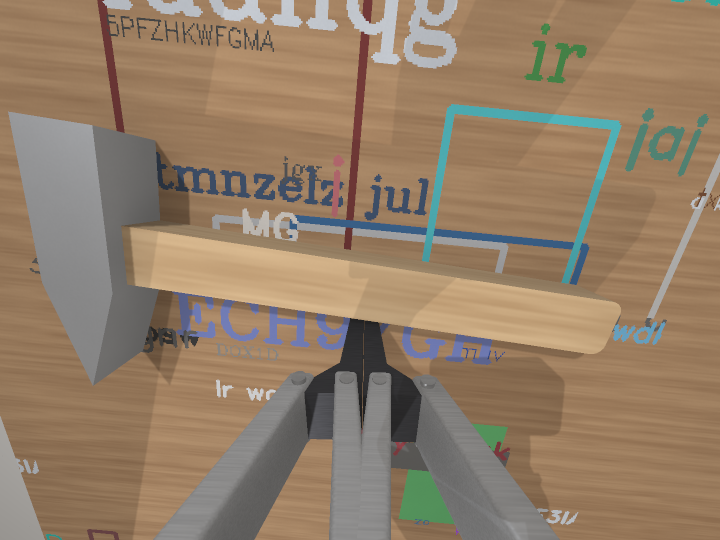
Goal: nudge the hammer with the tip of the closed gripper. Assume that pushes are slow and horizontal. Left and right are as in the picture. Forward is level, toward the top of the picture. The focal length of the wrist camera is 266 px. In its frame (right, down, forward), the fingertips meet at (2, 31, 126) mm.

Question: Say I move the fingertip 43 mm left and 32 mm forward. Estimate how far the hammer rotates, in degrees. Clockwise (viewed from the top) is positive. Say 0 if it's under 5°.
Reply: -17

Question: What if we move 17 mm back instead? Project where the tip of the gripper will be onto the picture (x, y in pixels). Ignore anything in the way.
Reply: (363, 366)

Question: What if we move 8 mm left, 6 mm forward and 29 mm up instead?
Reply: (340, 362)
